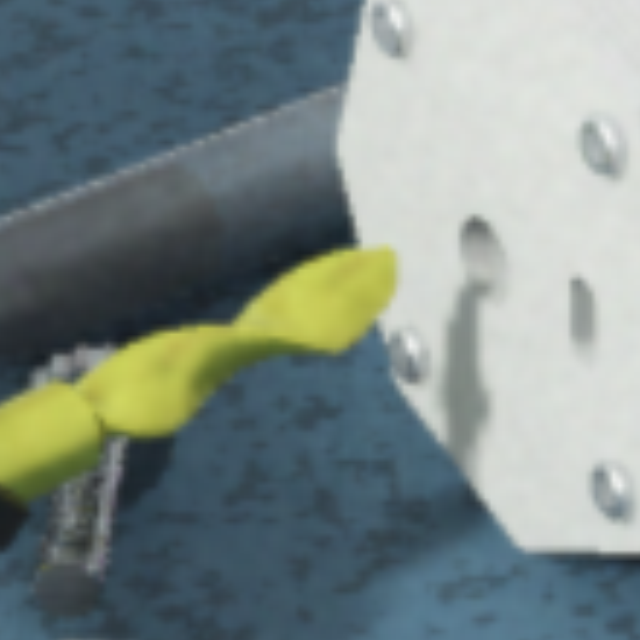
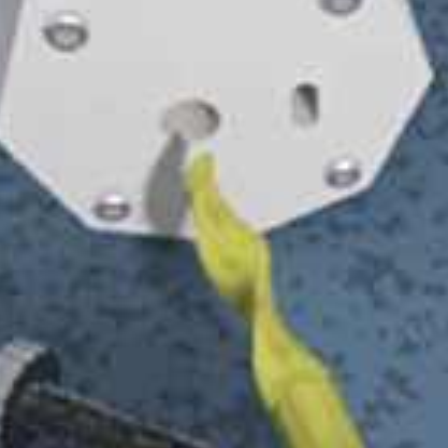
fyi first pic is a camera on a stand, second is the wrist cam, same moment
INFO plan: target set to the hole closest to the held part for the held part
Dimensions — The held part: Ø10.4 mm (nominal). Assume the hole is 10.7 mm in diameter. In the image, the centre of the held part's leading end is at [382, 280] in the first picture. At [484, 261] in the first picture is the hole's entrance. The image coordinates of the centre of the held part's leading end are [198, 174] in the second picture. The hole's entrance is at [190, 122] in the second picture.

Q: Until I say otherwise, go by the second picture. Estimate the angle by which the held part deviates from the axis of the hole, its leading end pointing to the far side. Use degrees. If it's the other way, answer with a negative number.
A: -1

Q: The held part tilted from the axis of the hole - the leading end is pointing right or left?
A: left

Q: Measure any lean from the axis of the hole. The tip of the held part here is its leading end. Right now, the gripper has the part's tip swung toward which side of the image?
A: Left

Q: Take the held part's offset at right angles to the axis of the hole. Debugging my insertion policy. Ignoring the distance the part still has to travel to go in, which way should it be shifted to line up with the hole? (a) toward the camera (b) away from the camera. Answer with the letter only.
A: b

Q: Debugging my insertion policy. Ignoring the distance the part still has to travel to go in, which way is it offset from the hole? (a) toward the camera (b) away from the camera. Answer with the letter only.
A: a
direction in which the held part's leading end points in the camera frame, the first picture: [0.74, -0.35, 0.58]
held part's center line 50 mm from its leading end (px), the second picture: [315, 426]
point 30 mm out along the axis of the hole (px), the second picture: [210, 259]
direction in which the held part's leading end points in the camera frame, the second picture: [-0.40, -0.74, 0.54]
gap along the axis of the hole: 13.5 mm
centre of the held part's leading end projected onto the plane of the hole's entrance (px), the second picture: [189, 116]
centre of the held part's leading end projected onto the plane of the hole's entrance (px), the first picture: [484, 249]
